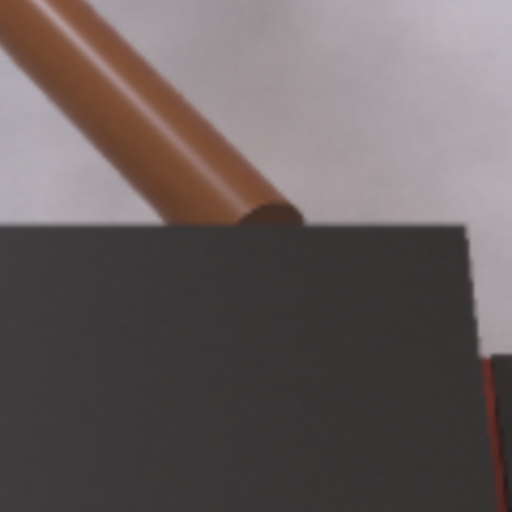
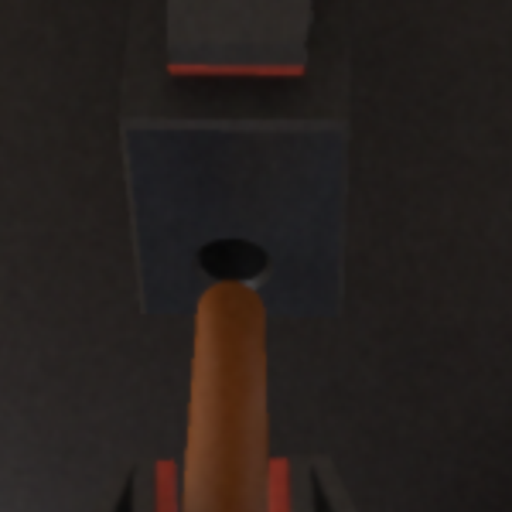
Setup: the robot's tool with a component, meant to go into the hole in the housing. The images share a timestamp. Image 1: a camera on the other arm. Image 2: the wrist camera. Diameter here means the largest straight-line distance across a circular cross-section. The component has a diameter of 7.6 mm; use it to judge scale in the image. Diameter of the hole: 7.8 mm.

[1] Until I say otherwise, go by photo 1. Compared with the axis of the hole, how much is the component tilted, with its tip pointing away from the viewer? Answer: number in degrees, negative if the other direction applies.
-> -2
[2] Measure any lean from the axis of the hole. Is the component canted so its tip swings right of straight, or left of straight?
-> Right
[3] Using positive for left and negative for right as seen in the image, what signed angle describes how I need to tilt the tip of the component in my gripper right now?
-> 32°
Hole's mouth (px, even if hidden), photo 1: (306, 341)
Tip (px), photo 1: (260, 246)
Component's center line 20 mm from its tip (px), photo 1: (119, 102)
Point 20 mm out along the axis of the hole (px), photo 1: (299, 146)
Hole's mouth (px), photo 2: (232, 266)
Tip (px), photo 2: (230, 313)
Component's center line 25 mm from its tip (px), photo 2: (228, 393)
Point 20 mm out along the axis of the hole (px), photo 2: (224, 403)
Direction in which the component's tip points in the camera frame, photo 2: [0.00, -0.43, 0.90]
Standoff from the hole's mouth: 9.6 mm
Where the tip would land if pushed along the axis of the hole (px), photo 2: (234, 248)
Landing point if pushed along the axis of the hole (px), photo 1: (262, 344)
